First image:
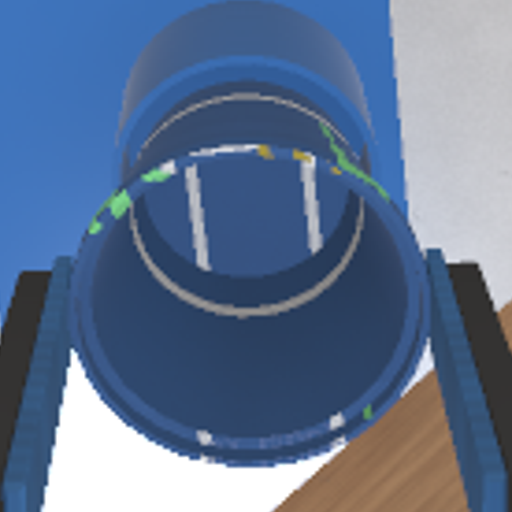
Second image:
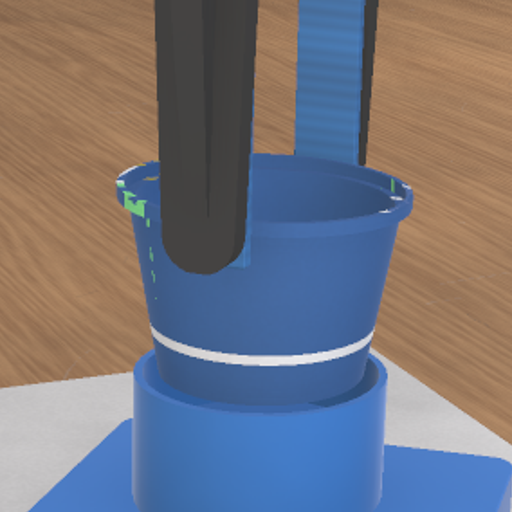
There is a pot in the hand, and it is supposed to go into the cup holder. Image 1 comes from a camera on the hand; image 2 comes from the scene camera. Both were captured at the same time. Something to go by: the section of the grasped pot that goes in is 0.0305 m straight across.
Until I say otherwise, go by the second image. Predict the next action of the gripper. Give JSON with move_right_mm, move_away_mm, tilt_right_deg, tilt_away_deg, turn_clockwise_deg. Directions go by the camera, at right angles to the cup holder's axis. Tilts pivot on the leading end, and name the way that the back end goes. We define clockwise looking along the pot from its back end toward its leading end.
{"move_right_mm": 0.1, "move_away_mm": 0.0, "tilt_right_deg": 0, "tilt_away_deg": 0, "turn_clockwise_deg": 0}
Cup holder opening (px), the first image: (245, 181)
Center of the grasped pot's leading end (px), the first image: (245, 181)
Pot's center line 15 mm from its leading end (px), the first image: (247, 243)
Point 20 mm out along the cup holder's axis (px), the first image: (248, 265)
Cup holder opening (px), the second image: (262, 370)
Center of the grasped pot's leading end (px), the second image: (262, 369)
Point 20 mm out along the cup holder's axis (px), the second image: (266, 244)
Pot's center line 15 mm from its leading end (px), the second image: (265, 275)
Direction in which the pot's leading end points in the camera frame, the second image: [-0.10, 0.95, 0.29]
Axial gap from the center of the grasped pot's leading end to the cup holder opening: 0.2 mm
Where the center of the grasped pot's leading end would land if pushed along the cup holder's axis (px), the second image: (262, 370)
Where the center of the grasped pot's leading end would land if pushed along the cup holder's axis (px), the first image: (245, 180)
